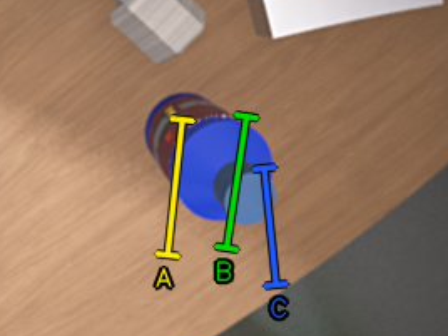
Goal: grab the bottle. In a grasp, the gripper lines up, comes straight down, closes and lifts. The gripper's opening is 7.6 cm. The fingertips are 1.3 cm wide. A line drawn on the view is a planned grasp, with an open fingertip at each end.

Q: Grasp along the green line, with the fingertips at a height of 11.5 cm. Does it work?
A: Yes
